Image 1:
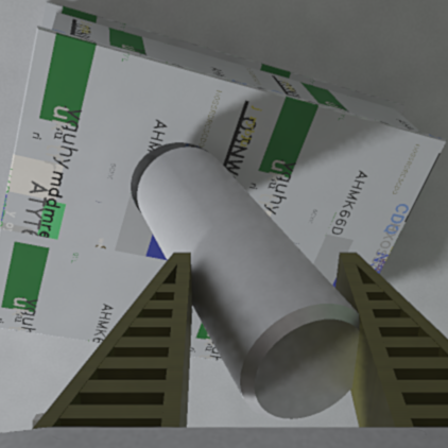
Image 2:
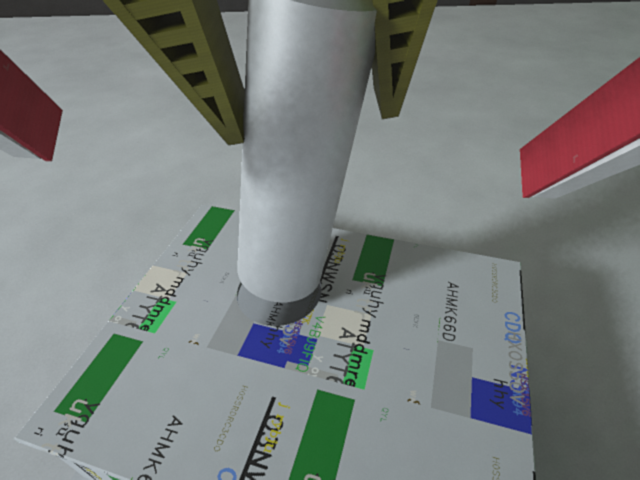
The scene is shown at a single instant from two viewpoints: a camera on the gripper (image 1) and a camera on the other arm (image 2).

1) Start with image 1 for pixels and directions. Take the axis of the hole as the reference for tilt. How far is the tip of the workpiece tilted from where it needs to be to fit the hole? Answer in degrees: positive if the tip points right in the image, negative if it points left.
-10.7°
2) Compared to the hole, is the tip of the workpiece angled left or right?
Left.
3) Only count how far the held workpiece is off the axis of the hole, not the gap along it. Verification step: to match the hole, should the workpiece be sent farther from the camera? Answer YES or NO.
YES
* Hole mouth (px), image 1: [177, 186]
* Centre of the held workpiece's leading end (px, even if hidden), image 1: [181, 188]
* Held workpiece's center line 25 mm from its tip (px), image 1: [208, 227]
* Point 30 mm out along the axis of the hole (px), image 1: [189, 235]
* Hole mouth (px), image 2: [279, 290]
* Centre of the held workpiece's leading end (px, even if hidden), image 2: [279, 273]
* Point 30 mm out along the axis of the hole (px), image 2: [269, 223]
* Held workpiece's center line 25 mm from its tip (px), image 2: [287, 214]
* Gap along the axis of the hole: 6.1 mm
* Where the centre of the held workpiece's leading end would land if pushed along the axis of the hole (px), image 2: [281, 285]
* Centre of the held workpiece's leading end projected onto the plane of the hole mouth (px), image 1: [179, 179]
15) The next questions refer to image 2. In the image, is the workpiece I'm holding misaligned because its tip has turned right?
No
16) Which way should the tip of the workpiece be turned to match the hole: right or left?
Right
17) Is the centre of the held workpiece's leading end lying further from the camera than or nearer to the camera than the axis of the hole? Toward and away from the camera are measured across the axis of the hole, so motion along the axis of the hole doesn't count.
Further
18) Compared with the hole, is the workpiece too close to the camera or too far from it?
Too far
